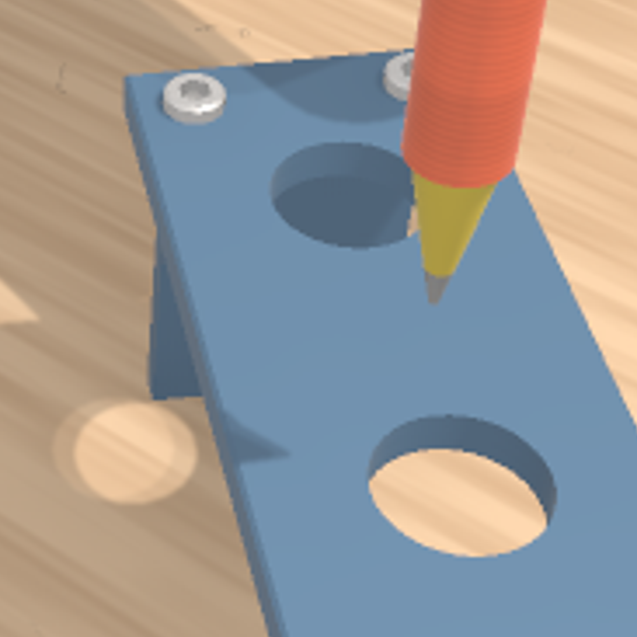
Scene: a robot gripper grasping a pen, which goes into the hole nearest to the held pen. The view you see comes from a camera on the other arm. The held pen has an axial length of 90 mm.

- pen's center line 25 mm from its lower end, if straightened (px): (488, 12)
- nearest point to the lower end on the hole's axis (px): (500, 306)
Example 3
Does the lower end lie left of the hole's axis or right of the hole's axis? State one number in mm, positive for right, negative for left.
-4.5
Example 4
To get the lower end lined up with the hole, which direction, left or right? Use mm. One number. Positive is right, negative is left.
4.5
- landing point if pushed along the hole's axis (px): (399, 477)
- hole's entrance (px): (461, 483)
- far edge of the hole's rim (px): (474, 417)
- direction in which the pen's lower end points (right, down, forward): [0.07, 0.72, 0.69]
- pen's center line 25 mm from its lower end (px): (481, 15)
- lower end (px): (433, 301)
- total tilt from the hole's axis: 1.3°
